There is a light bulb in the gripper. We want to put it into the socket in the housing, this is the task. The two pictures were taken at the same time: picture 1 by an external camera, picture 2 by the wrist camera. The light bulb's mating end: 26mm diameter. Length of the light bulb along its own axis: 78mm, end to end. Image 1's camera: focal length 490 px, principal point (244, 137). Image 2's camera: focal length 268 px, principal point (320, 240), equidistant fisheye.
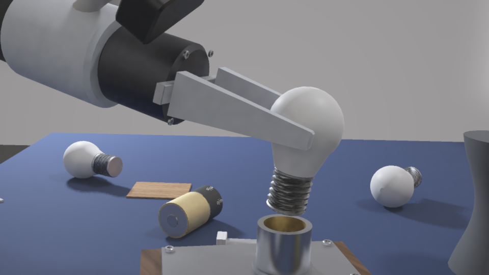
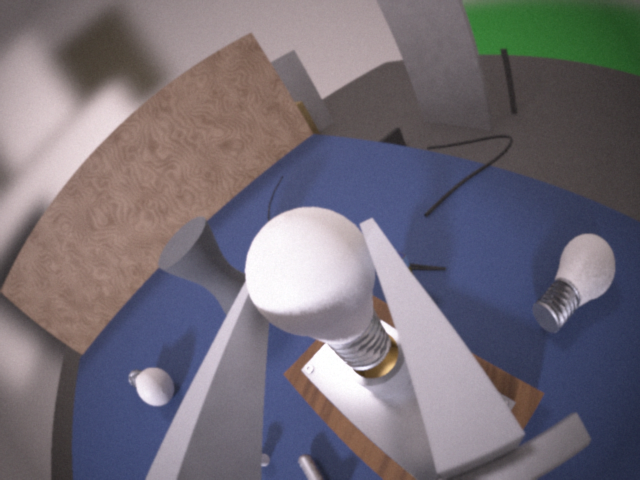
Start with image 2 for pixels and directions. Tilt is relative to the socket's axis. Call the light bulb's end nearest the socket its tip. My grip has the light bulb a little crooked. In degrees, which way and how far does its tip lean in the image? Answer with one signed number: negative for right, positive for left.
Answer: -2°
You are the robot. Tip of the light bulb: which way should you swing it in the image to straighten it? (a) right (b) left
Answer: b
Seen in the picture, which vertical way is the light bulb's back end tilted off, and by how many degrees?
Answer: Up, 10°
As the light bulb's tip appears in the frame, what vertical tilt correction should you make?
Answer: Tip tilted up
